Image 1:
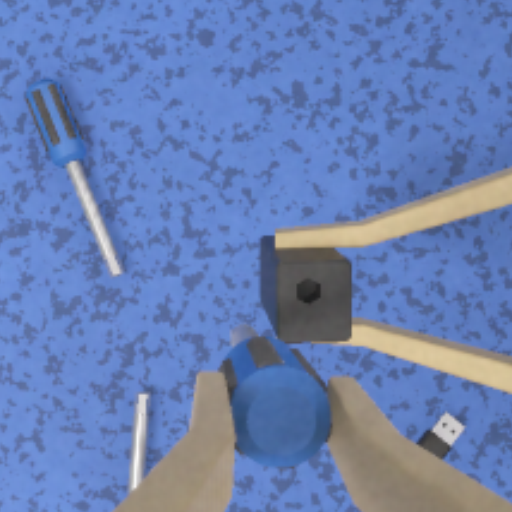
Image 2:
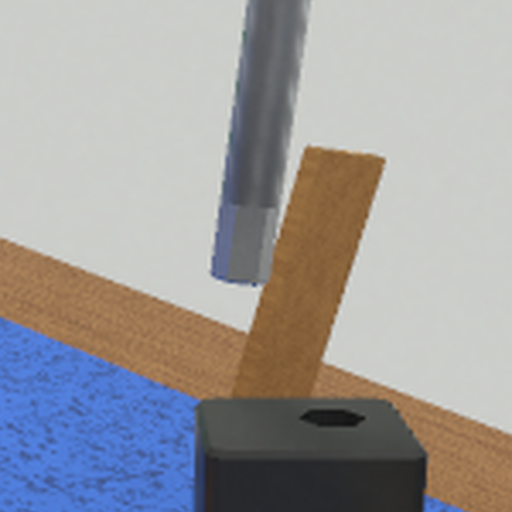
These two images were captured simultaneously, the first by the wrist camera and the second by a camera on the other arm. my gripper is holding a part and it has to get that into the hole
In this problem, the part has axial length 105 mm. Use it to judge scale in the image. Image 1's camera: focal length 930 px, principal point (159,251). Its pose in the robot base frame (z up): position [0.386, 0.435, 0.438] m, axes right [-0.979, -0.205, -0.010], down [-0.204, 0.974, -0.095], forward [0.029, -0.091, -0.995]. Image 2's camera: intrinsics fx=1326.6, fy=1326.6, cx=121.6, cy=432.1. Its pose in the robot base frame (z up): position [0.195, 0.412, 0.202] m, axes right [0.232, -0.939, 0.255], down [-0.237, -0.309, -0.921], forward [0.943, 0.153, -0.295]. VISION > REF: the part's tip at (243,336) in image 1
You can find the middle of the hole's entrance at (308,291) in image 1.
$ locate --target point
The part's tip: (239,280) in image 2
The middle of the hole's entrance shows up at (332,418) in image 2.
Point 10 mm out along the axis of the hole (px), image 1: (313,298)
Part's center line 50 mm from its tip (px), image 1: (256,366)
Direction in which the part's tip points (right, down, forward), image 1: [0.03, -0.05, 1.00]
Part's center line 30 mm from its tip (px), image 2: (273,41)
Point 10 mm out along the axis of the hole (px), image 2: (336,335)
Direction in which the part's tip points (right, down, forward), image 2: [-0.12, 0.95, 0.28]
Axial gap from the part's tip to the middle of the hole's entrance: 12.6 mm
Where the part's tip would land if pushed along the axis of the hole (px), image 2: (236,374)
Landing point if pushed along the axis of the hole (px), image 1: (239,325)

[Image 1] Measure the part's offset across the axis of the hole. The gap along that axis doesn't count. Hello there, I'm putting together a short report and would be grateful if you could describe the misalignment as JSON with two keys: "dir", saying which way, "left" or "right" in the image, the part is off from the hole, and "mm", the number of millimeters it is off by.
{"dir": "left", "mm": 20.0}

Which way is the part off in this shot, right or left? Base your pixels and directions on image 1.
It's off to the left.

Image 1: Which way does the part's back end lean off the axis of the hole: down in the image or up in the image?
Up

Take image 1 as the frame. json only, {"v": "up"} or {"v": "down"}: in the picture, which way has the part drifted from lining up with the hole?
{"v": "down"}

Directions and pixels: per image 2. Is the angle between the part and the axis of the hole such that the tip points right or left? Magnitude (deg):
Left, 6 deg
